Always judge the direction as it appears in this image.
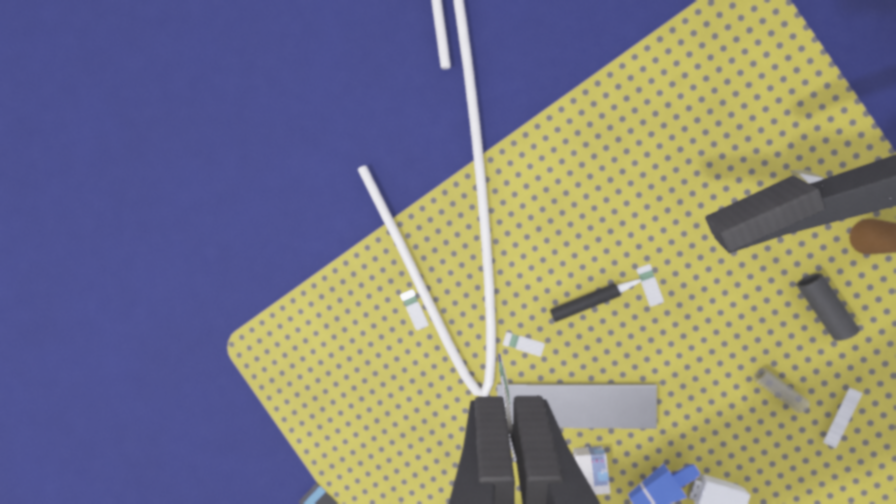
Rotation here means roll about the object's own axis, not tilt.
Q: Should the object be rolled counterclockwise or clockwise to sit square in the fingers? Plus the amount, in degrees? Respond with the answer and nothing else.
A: clockwise, 13°
